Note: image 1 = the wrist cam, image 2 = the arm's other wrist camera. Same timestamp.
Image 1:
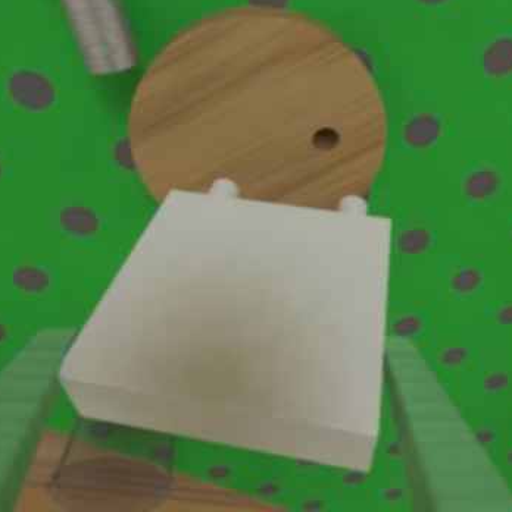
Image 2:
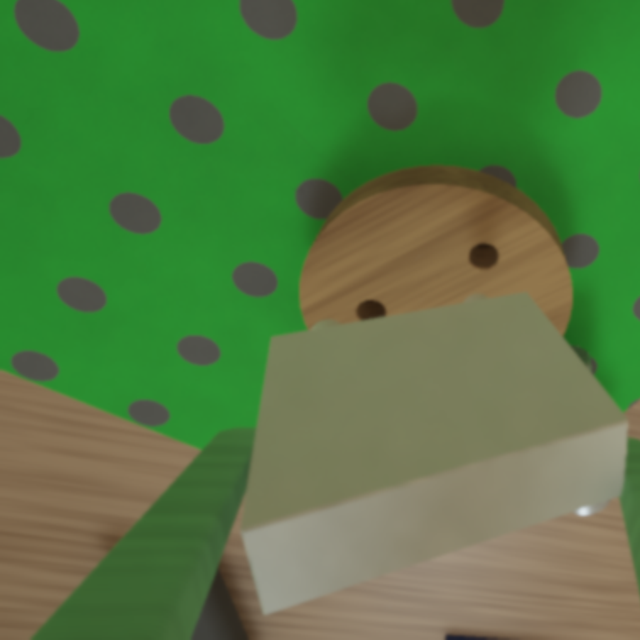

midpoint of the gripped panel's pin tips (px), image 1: (288, 196)
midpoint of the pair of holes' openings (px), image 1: (273, 166)
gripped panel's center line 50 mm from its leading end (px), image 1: (241, 342)
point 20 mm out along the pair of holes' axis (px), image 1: (274, 199)
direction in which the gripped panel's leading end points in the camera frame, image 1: [0.16, -0.60, 0.78]
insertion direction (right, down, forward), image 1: [-0.10, -0.49, 0.87]
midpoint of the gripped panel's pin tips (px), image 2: (405, 319)
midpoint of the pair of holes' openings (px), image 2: (426, 284)
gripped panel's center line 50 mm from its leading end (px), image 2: (440, 439)
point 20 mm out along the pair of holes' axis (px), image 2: (420, 326)
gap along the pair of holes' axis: 17.7 mm
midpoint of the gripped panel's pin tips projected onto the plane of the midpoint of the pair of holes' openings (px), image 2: (411, 282)
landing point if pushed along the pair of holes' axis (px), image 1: (286, 168)
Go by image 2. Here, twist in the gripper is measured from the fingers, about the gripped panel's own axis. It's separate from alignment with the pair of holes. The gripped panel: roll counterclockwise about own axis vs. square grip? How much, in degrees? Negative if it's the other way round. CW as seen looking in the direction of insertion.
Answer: +9
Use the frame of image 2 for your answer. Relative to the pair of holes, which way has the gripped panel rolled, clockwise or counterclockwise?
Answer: clockwise
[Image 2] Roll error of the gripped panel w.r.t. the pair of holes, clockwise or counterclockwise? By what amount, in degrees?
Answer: clockwise, 29 degrees
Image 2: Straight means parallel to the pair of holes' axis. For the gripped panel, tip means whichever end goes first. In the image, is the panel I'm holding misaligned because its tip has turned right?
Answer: No
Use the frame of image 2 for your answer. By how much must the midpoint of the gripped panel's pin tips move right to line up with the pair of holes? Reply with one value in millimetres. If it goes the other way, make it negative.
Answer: +4.4
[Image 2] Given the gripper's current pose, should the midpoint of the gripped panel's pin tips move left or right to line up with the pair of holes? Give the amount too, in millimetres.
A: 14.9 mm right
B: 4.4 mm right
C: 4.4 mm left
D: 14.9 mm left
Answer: B
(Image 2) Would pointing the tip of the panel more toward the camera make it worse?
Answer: No
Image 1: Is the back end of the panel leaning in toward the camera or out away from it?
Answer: away
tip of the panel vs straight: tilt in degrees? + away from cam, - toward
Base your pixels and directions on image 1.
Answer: -8°
